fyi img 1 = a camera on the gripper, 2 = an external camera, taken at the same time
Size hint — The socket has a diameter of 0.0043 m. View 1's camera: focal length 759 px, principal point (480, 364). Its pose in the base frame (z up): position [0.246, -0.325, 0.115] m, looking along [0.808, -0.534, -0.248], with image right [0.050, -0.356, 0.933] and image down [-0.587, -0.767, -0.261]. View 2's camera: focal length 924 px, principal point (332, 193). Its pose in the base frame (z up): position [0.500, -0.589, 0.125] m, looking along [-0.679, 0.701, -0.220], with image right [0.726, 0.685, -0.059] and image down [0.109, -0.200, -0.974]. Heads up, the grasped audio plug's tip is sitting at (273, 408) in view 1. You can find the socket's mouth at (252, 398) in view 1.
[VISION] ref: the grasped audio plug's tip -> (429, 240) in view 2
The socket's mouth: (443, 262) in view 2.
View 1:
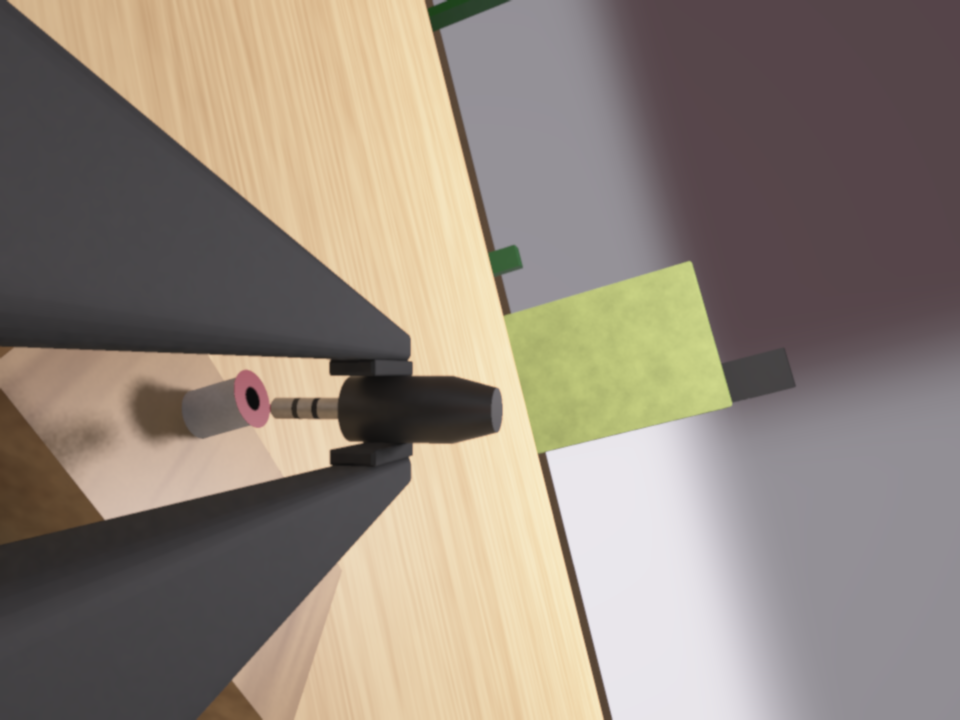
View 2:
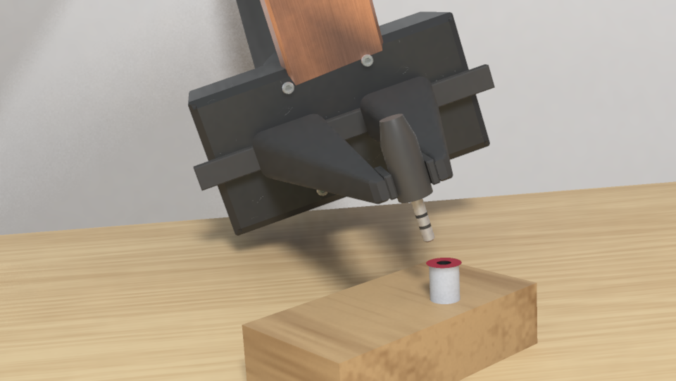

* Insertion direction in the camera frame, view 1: [-0.93, 0.26, 0.25]
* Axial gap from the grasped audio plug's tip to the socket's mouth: 5.9 mm
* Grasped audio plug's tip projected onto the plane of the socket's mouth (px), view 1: (243, 416)
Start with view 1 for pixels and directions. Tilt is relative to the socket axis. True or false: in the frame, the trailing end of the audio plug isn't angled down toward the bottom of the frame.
False
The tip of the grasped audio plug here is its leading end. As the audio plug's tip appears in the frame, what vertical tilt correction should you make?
Tip tilted down
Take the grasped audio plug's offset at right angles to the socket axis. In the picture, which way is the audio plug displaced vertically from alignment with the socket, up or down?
Down
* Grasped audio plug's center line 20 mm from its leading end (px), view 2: (409, 176)
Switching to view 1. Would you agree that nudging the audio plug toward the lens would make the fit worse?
Yes
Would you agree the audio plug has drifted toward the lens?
Yes
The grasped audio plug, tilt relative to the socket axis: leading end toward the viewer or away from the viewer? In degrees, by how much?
3 degrees away
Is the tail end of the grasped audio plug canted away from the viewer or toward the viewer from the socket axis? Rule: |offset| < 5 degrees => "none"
none
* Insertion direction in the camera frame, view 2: [0.06, 0.97, 0.22]
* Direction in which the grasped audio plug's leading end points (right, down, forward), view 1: [-0.96, 0.01, 0.27]
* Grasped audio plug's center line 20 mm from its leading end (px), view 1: (387, 409)
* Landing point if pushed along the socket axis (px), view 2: (430, 259)
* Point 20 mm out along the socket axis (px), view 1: (357, 368)
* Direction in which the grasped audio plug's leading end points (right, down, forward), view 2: [0.31, 0.92, 0.23]
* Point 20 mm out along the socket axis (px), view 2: (441, 194)
